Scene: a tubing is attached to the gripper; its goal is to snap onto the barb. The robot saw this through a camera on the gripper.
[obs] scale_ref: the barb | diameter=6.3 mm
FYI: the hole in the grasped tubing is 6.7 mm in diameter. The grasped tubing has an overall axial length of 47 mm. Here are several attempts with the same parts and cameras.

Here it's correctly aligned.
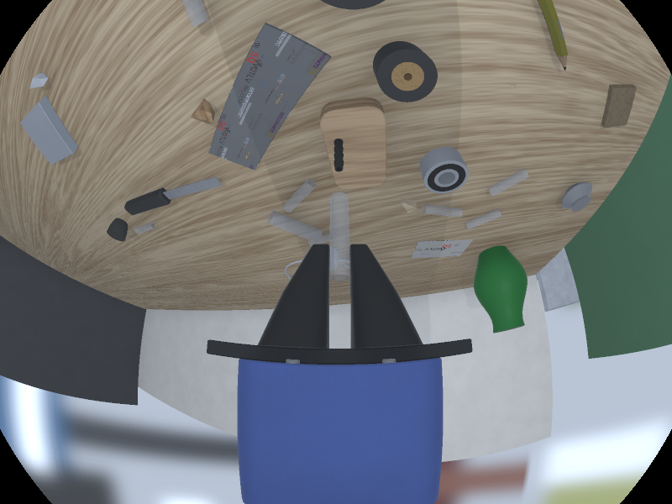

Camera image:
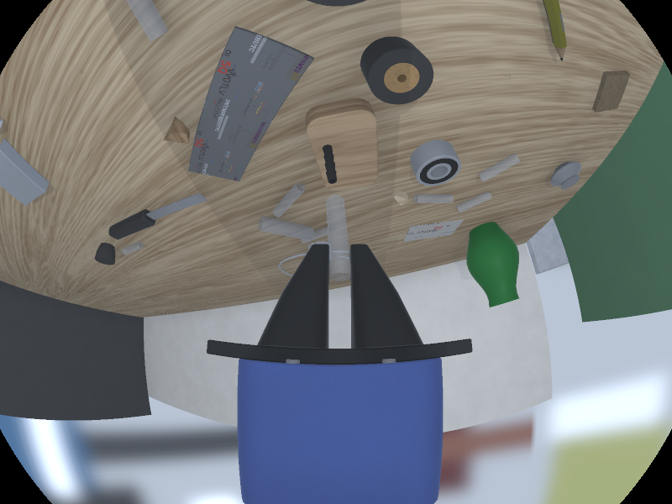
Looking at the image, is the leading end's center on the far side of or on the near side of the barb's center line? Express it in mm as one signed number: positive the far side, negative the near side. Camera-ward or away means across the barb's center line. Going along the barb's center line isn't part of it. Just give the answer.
2

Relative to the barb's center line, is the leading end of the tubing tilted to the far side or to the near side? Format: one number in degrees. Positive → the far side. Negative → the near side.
11

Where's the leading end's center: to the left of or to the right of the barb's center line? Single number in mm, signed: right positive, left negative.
0

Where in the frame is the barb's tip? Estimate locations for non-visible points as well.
(332, 181)

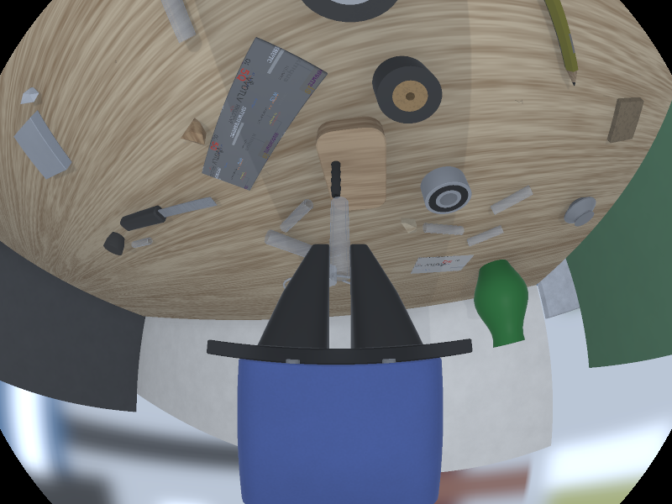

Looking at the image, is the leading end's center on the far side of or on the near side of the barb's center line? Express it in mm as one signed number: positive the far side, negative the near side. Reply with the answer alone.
0

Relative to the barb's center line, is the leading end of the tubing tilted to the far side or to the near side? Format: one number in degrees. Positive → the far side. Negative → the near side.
6

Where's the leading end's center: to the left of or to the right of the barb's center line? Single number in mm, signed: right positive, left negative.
2

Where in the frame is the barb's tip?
(335, 195)

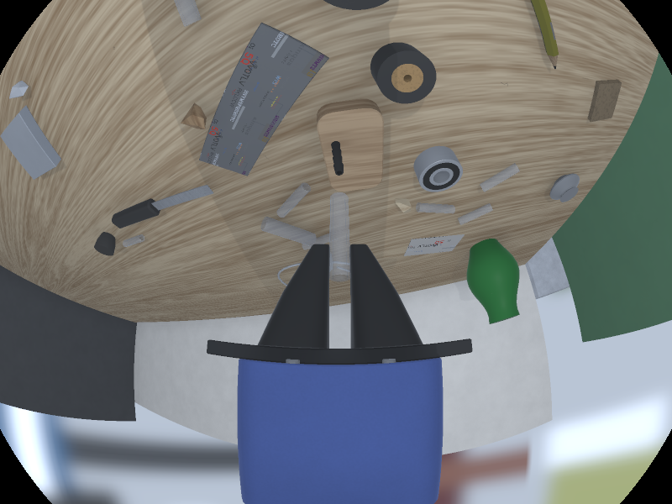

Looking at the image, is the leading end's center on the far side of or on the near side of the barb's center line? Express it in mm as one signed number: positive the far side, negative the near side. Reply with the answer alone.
0

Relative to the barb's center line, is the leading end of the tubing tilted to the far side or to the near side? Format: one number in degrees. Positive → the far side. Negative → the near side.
0

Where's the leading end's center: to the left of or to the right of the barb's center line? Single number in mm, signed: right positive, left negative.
-2

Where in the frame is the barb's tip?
(339, 172)

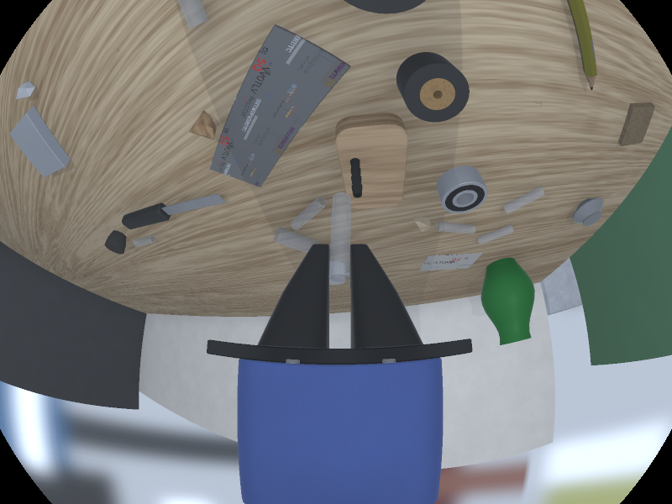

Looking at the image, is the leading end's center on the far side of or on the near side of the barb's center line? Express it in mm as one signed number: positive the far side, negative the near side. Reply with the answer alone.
0

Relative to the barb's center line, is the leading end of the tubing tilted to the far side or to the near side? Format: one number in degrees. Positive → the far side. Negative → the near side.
0

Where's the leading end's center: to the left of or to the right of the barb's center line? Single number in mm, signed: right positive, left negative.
-9

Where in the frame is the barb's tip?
(357, 195)

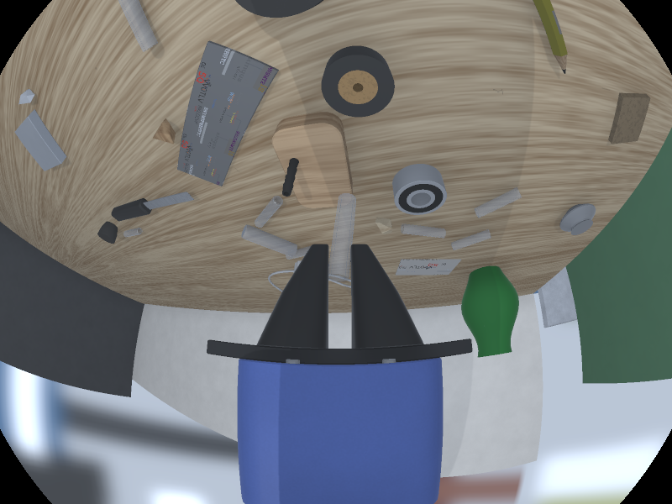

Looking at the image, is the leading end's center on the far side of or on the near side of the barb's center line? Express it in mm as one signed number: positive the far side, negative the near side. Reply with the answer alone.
-5

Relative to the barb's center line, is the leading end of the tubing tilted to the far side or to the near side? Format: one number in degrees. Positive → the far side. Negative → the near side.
0

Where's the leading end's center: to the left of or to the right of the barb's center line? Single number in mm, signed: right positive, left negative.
34

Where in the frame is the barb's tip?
(286, 193)
